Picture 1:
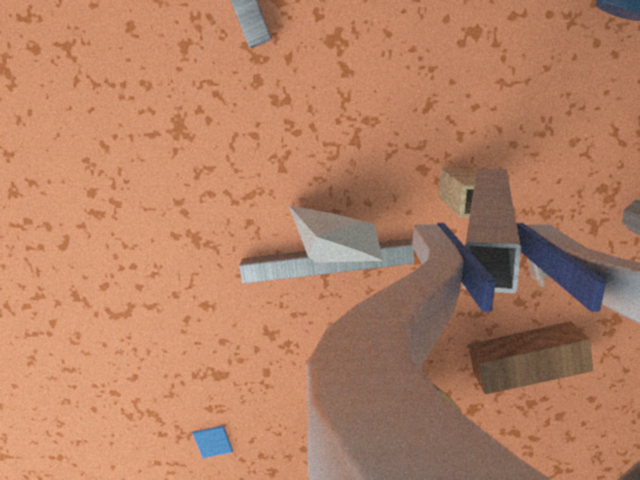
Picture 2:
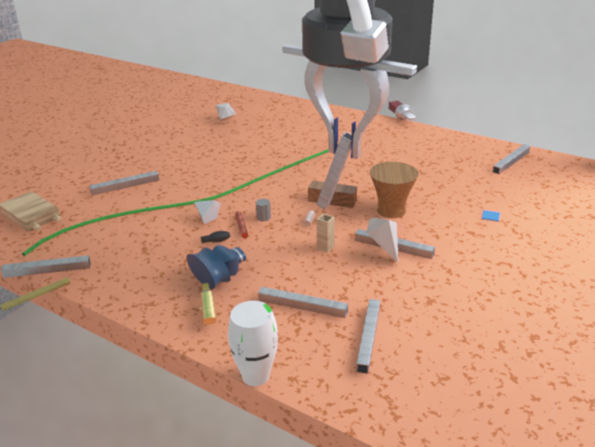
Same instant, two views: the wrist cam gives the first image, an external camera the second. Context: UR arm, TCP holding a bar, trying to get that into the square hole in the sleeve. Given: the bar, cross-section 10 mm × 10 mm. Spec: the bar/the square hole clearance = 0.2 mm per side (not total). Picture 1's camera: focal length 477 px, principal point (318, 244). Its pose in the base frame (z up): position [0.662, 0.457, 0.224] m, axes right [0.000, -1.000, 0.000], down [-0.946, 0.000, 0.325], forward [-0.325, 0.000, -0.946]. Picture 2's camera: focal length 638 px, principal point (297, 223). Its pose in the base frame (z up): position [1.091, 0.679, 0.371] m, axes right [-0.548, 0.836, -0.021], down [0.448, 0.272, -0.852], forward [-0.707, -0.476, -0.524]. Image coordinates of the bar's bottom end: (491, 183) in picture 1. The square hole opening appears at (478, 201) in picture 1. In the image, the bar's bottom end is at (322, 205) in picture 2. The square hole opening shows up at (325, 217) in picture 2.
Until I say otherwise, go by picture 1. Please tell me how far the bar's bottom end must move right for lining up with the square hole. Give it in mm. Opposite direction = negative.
3.7
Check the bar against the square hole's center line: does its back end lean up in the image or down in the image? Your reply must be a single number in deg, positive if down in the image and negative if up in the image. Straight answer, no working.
0
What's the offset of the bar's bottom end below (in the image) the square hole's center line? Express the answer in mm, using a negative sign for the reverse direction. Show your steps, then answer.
Tip at (491, 183), square hole at (478, 201)
Gap along the axis ≈ 21.9 mm
Pushed straight in, it lands at (472, 171)
Its miss has a component of 29.6 px up in the image
Scale that way ≈ 2.49 px/mm
Offset = 29.6 / 2.49 = 11.9 mm
Answer: -11.9
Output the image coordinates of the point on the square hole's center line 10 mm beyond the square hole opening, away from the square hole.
(486, 207)
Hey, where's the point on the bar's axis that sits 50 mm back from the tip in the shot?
(490, 221)
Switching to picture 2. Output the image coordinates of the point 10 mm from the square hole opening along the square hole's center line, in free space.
(325, 209)
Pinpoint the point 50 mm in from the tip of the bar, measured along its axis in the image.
(337, 165)
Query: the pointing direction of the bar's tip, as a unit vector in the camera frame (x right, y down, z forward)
[-0.25, 0.72, 0.65]
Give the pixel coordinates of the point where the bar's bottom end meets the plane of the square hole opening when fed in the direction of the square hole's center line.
(322, 224)
